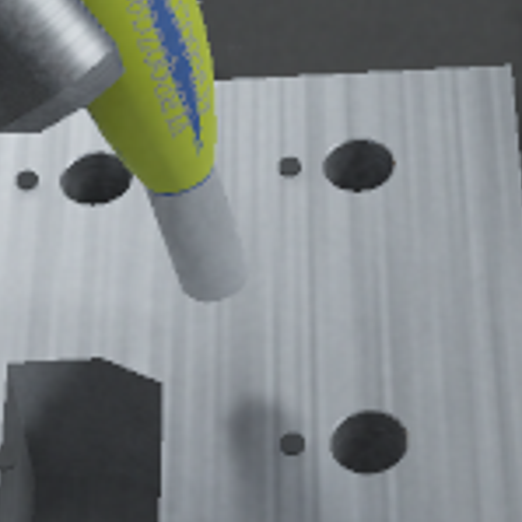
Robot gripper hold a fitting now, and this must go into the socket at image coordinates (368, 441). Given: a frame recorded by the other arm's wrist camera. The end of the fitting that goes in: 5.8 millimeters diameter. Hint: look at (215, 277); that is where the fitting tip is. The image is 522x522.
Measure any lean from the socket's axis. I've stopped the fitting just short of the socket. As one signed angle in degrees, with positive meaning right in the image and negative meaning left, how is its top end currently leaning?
-9°
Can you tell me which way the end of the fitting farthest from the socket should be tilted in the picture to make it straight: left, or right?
Right
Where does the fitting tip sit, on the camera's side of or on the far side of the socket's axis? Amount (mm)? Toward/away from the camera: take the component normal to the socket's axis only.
far side, 12.2 mm
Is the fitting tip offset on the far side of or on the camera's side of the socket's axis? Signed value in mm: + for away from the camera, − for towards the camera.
+12.2
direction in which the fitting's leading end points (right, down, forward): [0.20, 0.74, 0.64]
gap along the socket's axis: 7.4 mm
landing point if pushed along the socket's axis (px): (223, 335)
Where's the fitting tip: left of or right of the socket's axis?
left
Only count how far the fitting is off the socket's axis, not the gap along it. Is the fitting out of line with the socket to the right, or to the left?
left
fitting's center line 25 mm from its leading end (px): (132, 39)
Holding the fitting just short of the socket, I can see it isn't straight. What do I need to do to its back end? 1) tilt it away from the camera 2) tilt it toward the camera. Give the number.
2
